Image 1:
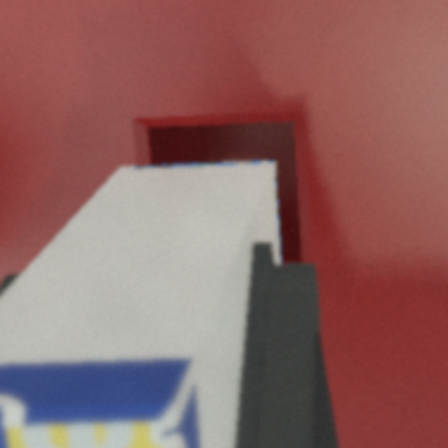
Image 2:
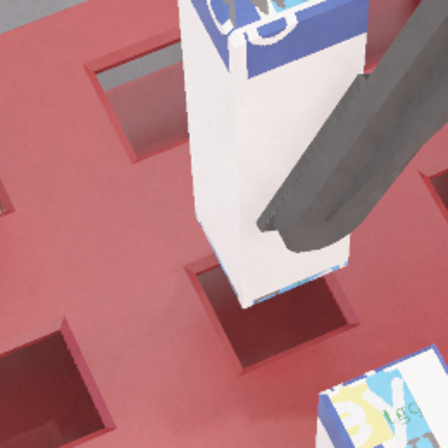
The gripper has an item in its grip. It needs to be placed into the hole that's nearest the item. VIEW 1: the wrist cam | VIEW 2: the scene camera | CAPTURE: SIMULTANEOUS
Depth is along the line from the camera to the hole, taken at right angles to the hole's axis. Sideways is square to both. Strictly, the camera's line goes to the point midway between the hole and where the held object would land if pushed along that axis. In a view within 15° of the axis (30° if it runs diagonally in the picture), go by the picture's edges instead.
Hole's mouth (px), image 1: [224, 198]
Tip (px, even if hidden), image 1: [204, 236]
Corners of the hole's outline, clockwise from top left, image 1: [144, 128], [293, 122], [301, 265], [157, 270]
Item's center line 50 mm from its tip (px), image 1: [120, 397]
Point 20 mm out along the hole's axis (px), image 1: [203, 238]
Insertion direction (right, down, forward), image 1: [0.03, -0.27, 0.96]
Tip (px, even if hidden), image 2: [271, 242]
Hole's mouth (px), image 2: [271, 295]
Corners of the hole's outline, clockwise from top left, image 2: [194, 269], [299, 226], [349, 320], [242, 365]
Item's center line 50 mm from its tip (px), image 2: [270, 69]
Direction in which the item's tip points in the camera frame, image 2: [0.00, 0.39, 0.92]
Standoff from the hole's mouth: 19.0 mm
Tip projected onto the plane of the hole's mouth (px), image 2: [271, 295]
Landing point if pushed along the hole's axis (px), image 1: [224, 198]
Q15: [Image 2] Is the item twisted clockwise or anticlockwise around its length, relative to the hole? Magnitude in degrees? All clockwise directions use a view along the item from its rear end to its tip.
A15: 0°
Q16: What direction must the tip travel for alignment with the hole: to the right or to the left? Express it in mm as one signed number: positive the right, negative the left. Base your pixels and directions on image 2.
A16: 0.0
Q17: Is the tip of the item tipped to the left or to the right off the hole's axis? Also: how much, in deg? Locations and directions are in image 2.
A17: 0°
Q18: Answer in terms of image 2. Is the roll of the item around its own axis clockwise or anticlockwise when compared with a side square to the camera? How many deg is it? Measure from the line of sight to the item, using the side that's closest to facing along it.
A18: Anticlockwise, 25°
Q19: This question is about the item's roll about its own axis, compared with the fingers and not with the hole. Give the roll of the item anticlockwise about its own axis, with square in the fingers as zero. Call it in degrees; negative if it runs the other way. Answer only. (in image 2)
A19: 0
